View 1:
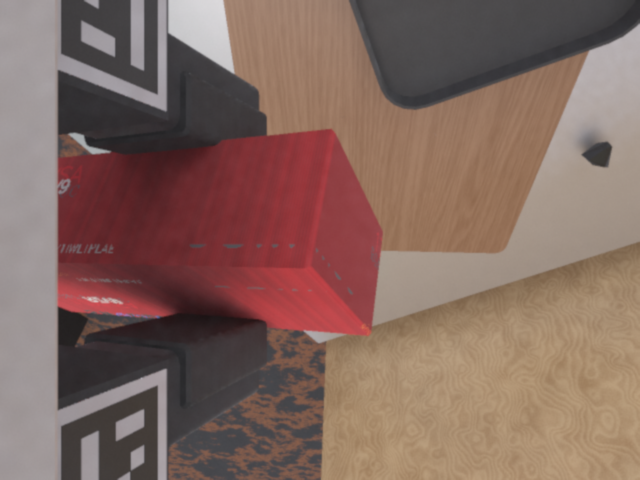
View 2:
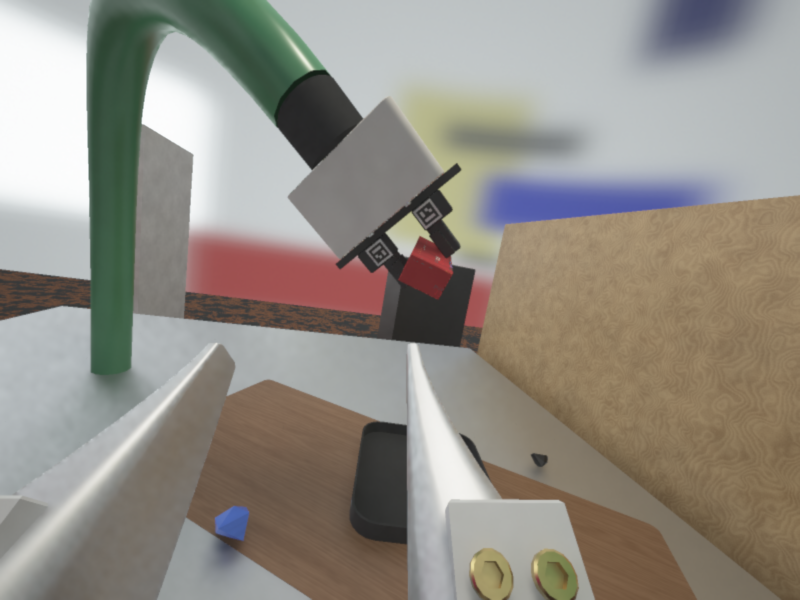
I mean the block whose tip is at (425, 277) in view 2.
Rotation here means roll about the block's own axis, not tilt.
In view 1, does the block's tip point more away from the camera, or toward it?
away
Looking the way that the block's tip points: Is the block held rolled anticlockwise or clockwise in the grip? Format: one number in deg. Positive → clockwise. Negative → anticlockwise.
26
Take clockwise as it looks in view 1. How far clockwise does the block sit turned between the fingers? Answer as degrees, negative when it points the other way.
26
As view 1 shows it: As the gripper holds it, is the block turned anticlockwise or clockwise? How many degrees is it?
26° clockwise
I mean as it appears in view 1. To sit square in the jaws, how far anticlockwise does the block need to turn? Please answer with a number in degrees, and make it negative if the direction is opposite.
26
